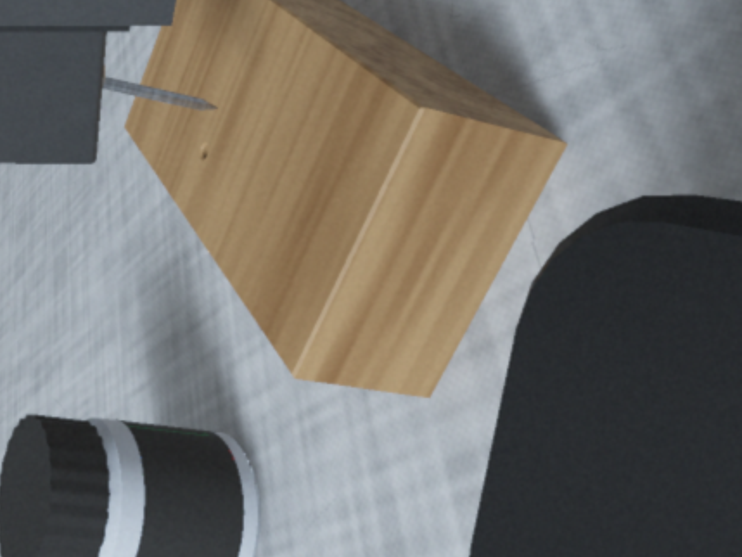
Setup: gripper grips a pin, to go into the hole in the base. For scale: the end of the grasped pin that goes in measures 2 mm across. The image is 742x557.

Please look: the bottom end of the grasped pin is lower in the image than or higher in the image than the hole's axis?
higher
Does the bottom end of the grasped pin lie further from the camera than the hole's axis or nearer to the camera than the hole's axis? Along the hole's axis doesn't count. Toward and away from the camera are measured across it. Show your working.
Leading end at (217, 108), hole at (204, 151)
Gap along the axis ≈ 12.3 mm
Pushed straight in, it lands at (279, 122)
Its miss has a component of 67.0 px nearer to the camera
Scale that way ≈ 2.69 px/mm
Offset = 67.0 / 2.69 = 24.9 mm
So: nearer
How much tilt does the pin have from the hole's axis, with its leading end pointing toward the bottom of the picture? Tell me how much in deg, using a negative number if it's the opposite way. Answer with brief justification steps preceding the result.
Leading end at (217, 108)
20 mm back along its center line: (109, 83)
If it were straight, that would be at (109, 83)
The difference has a component of 0.8 px toward the bottom of the picture
At about 6.15 px/mm, that's 0.8 / 6.15 = 0.1 mm
Its tail end leans asin(0.1 / 20) = 0° that way
So: 0
